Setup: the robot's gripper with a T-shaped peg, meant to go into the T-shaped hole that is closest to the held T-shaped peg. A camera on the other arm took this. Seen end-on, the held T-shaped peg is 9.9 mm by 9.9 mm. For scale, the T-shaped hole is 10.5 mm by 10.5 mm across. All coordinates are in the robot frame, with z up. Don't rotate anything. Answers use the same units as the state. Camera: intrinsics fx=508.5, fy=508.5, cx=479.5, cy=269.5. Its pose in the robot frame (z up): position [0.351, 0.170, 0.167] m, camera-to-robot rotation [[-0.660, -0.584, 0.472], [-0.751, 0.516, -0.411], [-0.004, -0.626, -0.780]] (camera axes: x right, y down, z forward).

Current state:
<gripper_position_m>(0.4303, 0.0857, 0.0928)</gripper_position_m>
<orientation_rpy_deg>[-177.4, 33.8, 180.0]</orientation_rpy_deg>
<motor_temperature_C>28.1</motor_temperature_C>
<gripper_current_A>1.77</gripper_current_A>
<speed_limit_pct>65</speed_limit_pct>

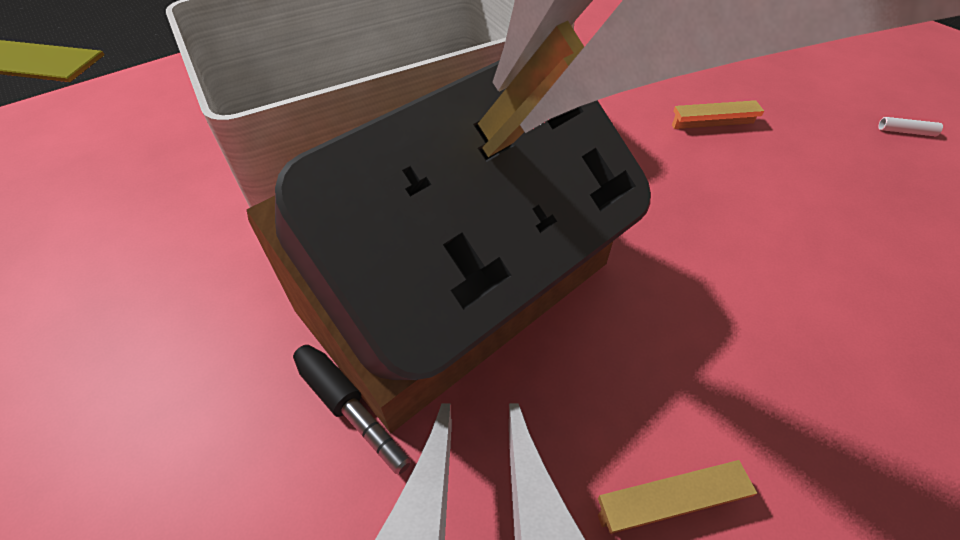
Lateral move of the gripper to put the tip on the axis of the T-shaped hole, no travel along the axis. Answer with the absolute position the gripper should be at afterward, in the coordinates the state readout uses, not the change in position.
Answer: (0.4303, 0.0857, 0.0928)
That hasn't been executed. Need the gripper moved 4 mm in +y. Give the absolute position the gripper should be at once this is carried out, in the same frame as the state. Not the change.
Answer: (0.4303, 0.0897, 0.0928)
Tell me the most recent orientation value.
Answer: [-177.4, 33.8, 180.0]
